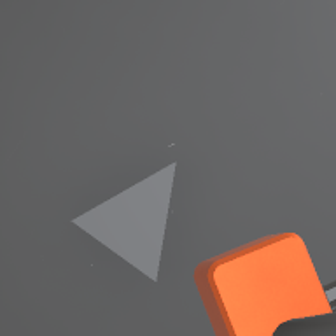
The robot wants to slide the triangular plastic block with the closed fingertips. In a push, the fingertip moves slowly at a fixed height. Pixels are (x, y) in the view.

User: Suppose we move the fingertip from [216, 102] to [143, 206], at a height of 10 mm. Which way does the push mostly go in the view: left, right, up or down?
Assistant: down

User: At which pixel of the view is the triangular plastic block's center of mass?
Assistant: [134, 220]

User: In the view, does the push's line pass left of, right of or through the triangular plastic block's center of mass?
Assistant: Through it

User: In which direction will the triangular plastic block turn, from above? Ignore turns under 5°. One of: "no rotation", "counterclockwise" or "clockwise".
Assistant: no rotation
